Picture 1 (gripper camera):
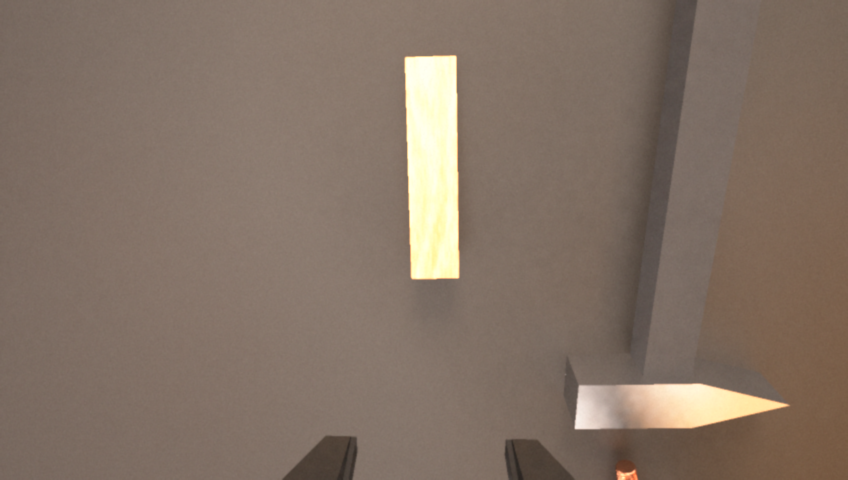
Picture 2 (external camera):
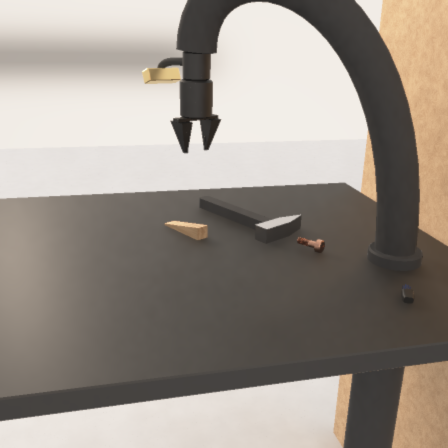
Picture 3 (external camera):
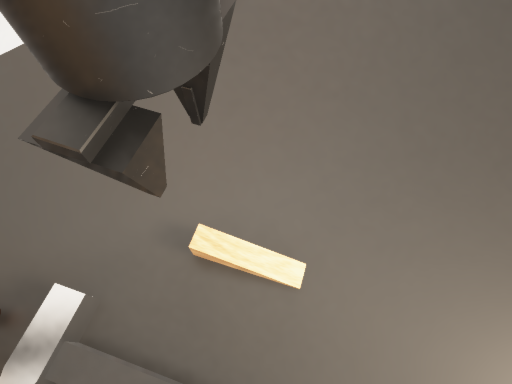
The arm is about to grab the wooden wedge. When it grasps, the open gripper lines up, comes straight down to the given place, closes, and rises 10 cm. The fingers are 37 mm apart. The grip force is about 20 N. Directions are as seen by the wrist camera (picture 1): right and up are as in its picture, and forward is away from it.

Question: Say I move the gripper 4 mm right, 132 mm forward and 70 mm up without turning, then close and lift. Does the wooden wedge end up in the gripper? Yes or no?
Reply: Yes

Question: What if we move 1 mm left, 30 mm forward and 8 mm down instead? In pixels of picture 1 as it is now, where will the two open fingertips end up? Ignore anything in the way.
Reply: (366, 432) and (486, 434)

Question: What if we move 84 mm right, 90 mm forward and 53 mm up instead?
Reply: (585, 236) and (674, 237)

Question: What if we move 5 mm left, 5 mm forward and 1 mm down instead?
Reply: (338, 441) and (481, 443)

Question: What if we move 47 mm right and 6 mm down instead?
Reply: (544, 468) and (692, 470)
